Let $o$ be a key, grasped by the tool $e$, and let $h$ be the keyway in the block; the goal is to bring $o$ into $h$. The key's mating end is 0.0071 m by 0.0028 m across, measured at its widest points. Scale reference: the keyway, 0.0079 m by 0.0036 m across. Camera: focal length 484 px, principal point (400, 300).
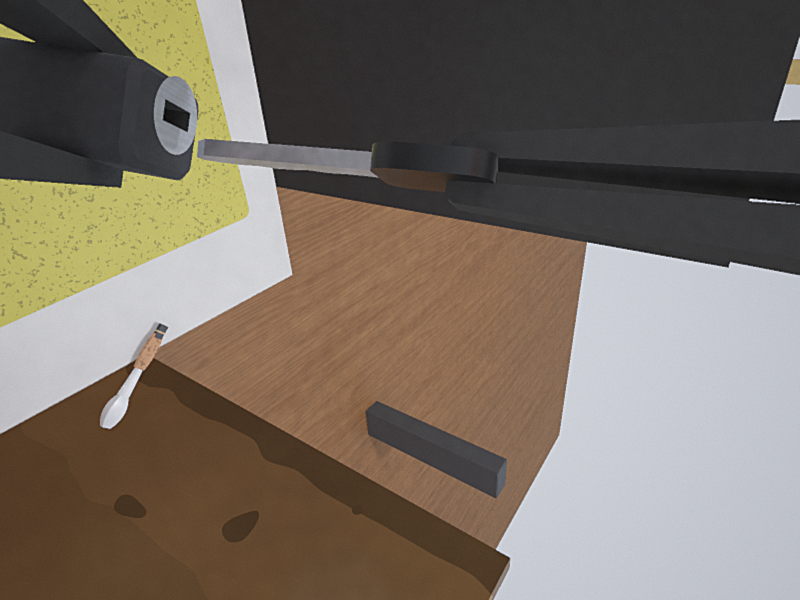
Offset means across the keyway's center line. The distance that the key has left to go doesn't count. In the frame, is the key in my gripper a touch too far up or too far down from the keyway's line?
down

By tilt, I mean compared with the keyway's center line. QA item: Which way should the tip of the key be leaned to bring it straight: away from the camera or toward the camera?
The tip should be leaned 5° toward the camera.

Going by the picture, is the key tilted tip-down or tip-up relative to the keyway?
tip-down

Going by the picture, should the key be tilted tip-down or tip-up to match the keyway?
tip-up
